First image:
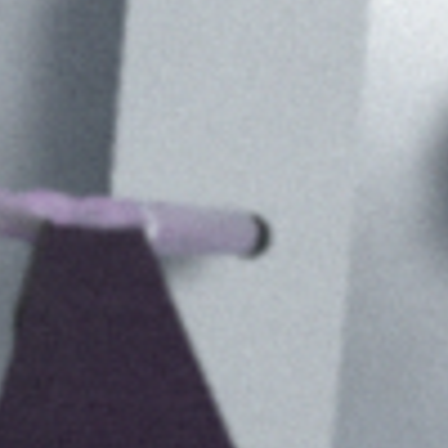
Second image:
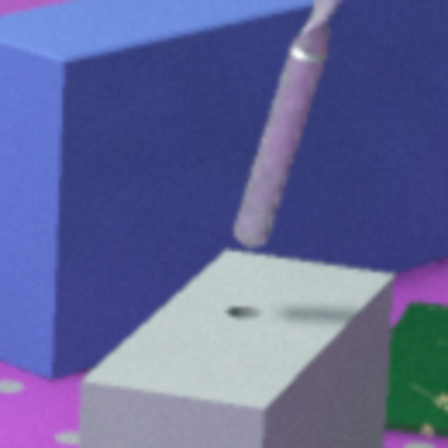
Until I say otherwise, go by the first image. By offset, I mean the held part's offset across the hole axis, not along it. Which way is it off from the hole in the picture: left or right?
Left
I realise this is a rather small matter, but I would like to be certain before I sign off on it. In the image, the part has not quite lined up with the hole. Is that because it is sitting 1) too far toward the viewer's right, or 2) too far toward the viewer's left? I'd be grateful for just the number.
2
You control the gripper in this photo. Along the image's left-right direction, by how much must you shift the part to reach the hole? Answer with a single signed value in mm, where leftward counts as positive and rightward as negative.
-1 mm
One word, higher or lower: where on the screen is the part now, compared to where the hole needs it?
higher
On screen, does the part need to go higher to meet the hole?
No
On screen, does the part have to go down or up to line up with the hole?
Down
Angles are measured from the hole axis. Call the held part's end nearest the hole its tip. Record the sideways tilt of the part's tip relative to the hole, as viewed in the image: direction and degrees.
Right, 15°
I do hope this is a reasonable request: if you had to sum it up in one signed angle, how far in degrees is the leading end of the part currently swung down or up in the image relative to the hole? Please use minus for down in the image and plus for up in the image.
-10°
